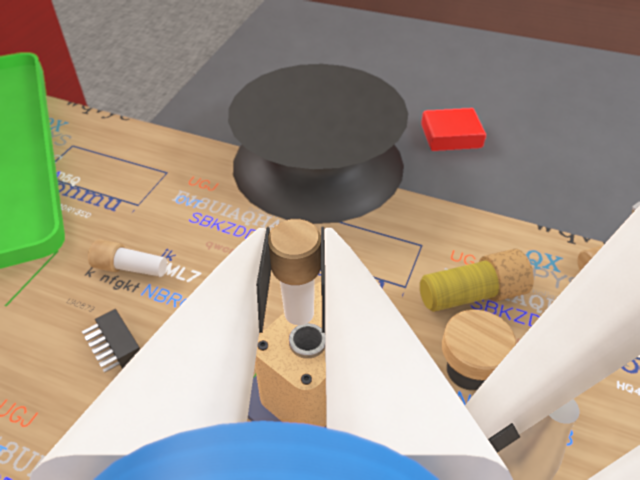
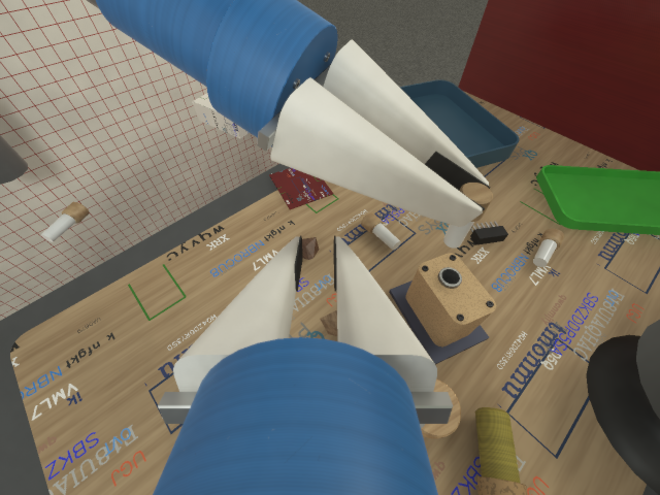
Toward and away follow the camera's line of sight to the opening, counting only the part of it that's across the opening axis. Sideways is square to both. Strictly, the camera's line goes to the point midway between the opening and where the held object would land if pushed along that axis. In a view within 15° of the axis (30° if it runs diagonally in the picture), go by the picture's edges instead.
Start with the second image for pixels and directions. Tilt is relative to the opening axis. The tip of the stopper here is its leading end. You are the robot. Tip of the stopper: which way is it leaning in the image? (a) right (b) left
a
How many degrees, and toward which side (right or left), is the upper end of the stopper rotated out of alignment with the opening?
1.7° to the left
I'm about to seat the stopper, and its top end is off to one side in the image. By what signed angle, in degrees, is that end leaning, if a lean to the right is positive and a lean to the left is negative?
-1.7°
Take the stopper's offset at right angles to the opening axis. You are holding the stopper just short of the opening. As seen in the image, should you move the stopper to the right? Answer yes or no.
Yes
